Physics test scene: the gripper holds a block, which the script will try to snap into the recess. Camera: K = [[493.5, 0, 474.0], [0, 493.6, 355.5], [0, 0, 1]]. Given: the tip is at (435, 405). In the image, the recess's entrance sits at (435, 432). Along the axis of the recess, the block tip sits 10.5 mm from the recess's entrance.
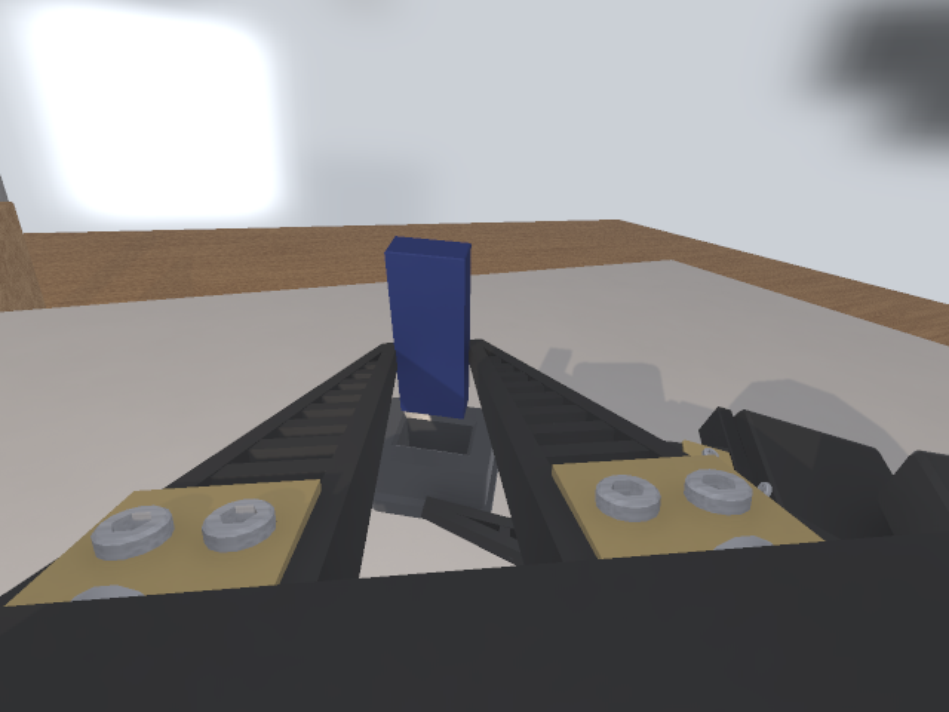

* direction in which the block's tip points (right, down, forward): [-0.02, 0.78, 0.63]
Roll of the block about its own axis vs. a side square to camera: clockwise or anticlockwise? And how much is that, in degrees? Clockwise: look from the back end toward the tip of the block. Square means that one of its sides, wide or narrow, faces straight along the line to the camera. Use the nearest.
clockwise, 15°
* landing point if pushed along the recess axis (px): (436, 432)
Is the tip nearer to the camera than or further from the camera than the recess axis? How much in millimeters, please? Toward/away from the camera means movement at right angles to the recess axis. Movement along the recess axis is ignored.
further, 0.1 mm
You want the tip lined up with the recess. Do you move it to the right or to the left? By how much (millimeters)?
left, 0.4 mm
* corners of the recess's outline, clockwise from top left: (406, 414), (473, 423), (466, 452), (395, 442)
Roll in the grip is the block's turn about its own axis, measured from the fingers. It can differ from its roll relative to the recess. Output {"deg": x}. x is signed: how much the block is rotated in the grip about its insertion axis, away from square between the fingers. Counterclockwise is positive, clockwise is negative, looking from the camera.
{"deg": -15}
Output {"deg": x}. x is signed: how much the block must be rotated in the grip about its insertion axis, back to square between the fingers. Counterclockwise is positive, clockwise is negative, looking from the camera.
{"deg": 15}
